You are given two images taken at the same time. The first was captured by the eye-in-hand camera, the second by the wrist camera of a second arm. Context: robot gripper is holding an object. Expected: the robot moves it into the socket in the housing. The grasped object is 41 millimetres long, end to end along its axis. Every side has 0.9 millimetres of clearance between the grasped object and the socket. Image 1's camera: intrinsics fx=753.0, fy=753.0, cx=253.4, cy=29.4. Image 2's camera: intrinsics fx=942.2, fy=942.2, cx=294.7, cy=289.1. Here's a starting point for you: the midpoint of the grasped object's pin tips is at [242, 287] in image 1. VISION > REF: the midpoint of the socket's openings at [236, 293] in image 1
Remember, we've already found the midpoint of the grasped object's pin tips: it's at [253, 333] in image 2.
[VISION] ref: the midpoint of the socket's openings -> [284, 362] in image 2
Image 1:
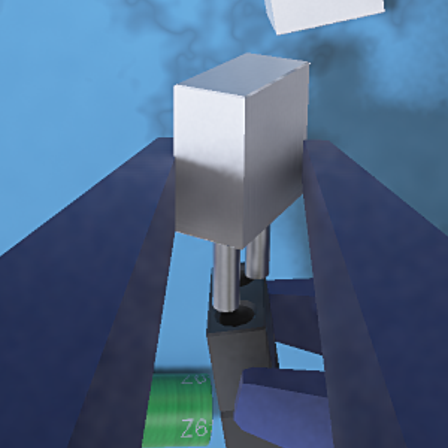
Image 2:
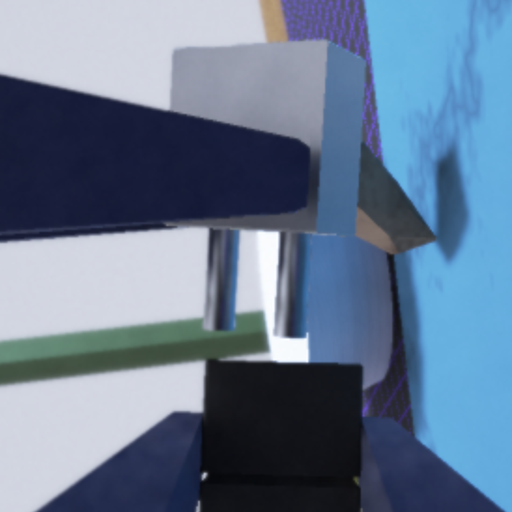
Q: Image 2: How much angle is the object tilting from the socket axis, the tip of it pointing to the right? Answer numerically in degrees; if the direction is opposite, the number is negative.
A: -1.4

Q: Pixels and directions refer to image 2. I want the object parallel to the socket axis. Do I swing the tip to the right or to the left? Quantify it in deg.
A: 1.4° right

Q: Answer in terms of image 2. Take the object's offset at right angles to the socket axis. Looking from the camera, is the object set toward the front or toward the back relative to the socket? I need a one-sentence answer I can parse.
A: It is set toward the front.
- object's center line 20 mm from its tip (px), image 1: [243, 185]
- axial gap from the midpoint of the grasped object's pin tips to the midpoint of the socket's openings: 4 mm

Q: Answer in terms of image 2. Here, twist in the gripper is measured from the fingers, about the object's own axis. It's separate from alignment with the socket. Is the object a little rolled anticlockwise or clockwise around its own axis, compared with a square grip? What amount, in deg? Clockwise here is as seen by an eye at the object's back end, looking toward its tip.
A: 27.7° clockwise
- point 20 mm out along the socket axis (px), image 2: [288, 229]

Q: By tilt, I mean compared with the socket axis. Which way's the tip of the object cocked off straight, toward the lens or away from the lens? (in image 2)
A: Away

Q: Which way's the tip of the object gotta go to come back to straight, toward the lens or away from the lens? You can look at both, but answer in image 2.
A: Toward
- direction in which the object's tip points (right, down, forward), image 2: [-0.06, 1.00, 0.04]
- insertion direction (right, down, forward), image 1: [0.14, 0.96, 0.24]
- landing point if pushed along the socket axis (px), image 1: [245, 307]
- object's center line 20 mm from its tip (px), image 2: [261, 197]

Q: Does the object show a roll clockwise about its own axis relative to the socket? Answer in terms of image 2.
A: yes

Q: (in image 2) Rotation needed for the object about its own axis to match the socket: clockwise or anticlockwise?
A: anticlockwise
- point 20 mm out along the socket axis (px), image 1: [221, 198]
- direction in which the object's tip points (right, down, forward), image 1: [-0.02, 0.98, 0.21]
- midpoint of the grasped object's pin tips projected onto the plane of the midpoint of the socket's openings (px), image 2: [252, 361]
